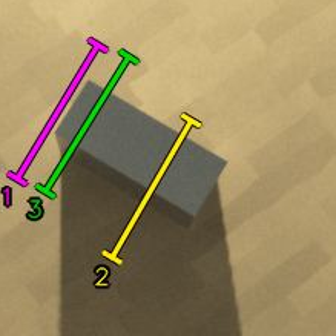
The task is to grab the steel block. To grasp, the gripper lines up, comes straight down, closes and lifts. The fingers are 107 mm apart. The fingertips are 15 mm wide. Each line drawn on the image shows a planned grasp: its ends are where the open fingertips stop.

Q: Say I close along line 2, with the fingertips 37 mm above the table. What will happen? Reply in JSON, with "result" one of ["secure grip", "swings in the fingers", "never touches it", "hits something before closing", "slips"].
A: {"result": "swings in the fingers"}
